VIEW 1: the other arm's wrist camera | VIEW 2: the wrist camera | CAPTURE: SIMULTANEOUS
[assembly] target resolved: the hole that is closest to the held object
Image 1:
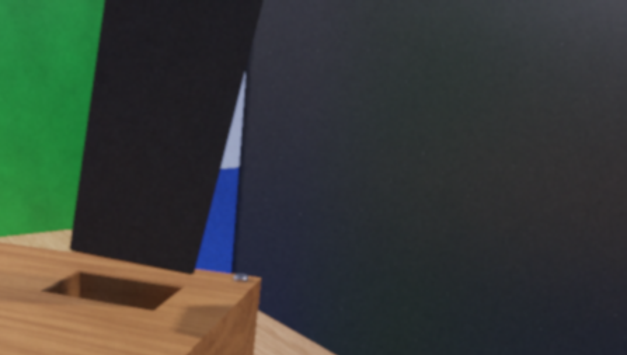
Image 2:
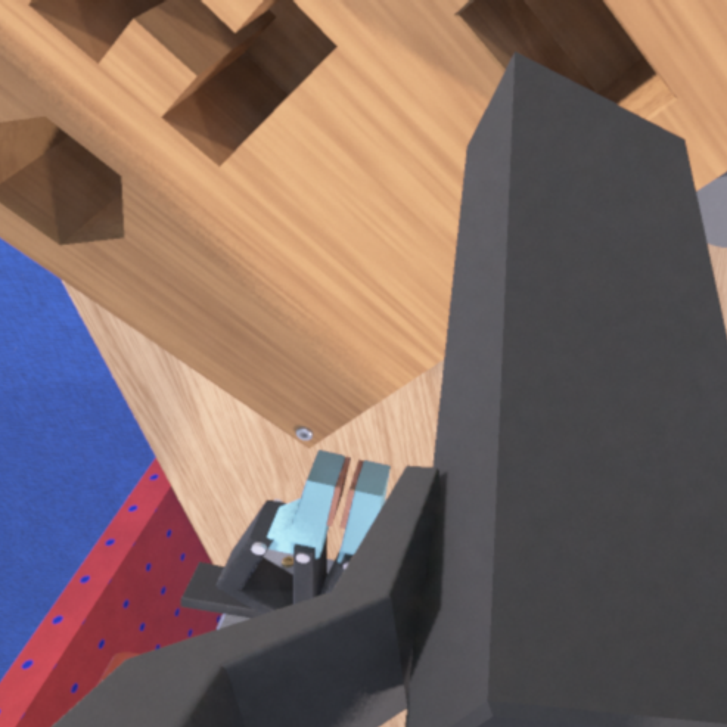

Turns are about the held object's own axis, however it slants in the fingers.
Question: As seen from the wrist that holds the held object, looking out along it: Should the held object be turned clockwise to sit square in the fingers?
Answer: No
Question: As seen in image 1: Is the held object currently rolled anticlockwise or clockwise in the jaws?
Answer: Clockwise
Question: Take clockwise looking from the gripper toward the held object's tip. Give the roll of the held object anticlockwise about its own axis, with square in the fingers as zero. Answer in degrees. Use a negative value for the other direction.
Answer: -29
